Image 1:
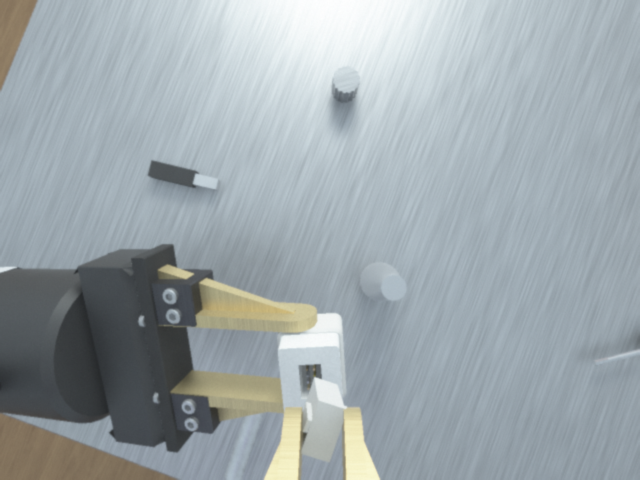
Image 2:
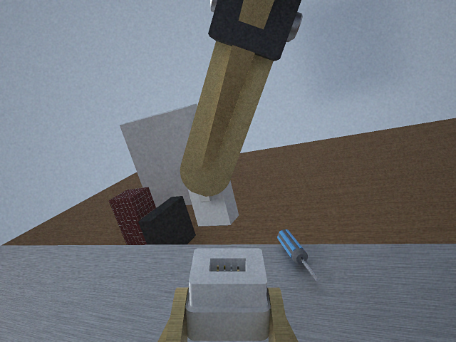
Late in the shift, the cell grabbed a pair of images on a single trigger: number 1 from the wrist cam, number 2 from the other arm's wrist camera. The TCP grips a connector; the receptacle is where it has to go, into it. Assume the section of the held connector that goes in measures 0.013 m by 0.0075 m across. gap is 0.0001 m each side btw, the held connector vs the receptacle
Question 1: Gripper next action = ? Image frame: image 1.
Swing the connector's tail end 4 degrees left and 14 degrees to the far side, pivoting on its leading end. Turn it 24 degrees counterclockwise, as seen from its tail end. Shift the connector 2.9 mm left and 3.7 mm to the far side. Then guide it straight in.
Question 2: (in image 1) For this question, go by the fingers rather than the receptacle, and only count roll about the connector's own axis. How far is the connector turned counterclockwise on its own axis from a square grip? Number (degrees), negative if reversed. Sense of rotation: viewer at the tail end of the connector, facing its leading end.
-19
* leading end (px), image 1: [318, 400]
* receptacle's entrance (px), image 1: [311, 381]
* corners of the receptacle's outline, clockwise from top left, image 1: [298, 365], [320, 363], [323, 397], [301, 399]
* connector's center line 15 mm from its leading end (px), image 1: [322, 421]
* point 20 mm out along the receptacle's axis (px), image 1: [308, 419]
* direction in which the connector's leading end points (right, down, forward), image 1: [-0.07, -0.01, 1.00]
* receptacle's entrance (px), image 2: [228, 264]
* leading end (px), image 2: [218, 221]
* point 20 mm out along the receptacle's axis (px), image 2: [228, 215]
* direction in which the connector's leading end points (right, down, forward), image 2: [0.23, 0.95, 0.22]
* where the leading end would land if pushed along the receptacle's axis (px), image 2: [219, 259]
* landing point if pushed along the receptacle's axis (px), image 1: [320, 372]
